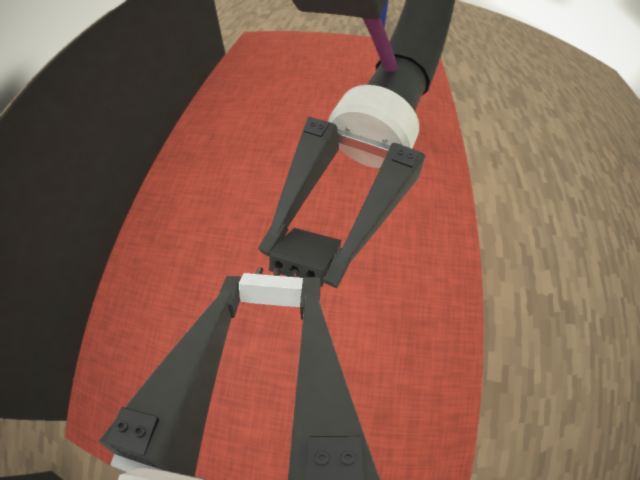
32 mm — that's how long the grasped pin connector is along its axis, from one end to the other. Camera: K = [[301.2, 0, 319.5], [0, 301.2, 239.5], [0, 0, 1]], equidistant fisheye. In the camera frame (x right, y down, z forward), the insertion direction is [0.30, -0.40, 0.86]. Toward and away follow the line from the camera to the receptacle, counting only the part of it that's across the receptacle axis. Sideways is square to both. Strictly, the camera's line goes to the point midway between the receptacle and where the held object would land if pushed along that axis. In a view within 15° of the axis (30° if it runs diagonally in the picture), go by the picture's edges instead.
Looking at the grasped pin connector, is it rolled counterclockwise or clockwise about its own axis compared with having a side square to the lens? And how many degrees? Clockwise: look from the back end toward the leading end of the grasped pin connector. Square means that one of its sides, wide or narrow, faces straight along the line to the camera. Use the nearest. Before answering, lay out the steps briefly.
Across its leading end, its midline runs from (257,269) to (298,272)
Square to the camera, that would run from (257,264) to (297,277)
So it's rolled about 15° counterclockwise
=> counterclockwise, 15°
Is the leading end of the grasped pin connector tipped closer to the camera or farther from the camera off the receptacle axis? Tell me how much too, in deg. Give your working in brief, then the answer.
Leading end at (277,271)
30 mm back along its center line: (270,294)
If it were straight, that would be at (256,295)
The difference has a component of 7.7 px closer to the camera
At about 1.17 px/mm, that's 7.7 / 1.17 = 6.6 mm
Its back end leans asin(6.6 / 30) = 13° that way, so its leading end points farther from the camera
=> farther, 13°
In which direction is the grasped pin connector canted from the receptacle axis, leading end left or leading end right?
left
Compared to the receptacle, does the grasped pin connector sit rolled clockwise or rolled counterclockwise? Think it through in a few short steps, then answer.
Across its leading end, its midline runs from (257,269) to (298,272)
Matched to the receptacle, that would run from (257,267) to (298,274)
So it's rolled about 5° counterclockwise
=> counterclockwise
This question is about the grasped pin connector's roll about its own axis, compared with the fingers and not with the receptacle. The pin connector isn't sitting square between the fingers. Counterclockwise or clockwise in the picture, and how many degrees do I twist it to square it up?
Counterclockwise, 4°
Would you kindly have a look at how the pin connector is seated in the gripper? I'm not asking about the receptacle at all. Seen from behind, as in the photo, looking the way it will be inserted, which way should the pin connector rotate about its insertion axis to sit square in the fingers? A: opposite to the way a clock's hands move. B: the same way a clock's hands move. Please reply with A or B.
A
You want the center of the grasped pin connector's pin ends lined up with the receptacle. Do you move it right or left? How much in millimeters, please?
right, 8.4 mm
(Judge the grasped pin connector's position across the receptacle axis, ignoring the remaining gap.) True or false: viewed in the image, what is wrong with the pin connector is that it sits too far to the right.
False
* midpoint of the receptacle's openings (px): (294,270)
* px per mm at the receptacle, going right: 1.4
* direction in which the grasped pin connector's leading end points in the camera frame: [0.02, -0.36, 0.93]
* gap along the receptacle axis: 7.4 mm
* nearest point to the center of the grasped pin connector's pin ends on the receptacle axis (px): (289,275)
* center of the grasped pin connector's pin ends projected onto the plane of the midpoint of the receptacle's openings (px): (281,265)
